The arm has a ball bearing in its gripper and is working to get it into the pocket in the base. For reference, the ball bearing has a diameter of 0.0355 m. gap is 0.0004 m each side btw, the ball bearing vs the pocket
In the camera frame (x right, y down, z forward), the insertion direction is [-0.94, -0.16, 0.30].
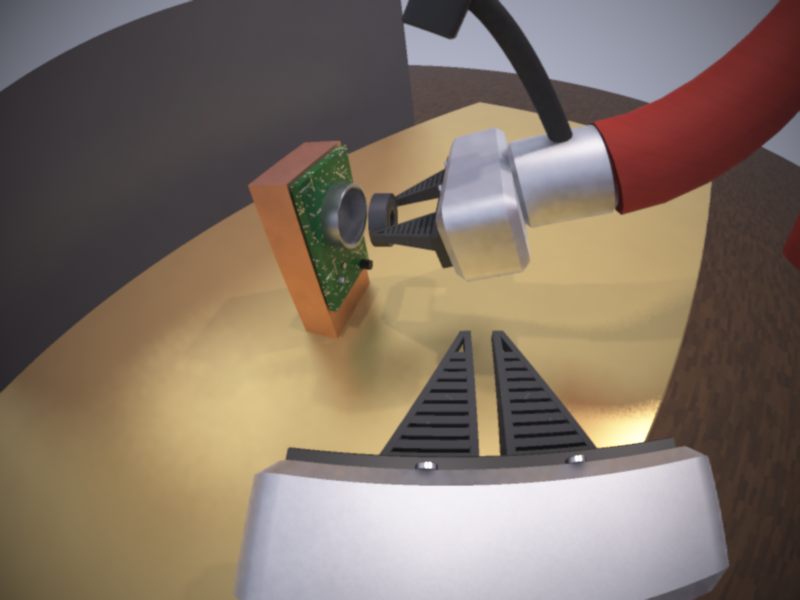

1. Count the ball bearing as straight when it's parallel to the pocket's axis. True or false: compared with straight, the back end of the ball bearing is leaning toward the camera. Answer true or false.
false
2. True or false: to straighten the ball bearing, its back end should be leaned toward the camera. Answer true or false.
true
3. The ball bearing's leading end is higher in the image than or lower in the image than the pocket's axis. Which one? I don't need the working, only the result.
lower
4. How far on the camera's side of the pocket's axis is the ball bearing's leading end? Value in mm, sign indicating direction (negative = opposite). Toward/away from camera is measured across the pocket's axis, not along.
-10.5
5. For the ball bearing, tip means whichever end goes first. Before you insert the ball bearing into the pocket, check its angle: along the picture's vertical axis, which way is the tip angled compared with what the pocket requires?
Down
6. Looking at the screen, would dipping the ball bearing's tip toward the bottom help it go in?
No
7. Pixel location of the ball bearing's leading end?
(375,219)
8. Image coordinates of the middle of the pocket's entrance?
(354,216)
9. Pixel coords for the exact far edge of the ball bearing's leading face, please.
(382,220)
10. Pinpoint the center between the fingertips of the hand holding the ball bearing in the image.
(381,219)
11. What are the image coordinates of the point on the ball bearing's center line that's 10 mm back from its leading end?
(390,220)
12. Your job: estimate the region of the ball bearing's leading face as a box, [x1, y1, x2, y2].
[367, 193, 382, 246]
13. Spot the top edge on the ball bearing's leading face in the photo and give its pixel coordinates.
(376,193)
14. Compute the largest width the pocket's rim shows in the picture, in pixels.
56
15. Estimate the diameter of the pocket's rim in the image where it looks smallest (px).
26
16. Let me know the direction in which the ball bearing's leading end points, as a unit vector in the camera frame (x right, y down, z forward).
[-0.98, -0.06, 0.19]
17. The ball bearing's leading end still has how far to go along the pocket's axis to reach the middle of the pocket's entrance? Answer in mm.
10.6 mm
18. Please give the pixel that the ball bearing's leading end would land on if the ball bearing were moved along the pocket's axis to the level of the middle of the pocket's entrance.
(361,218)
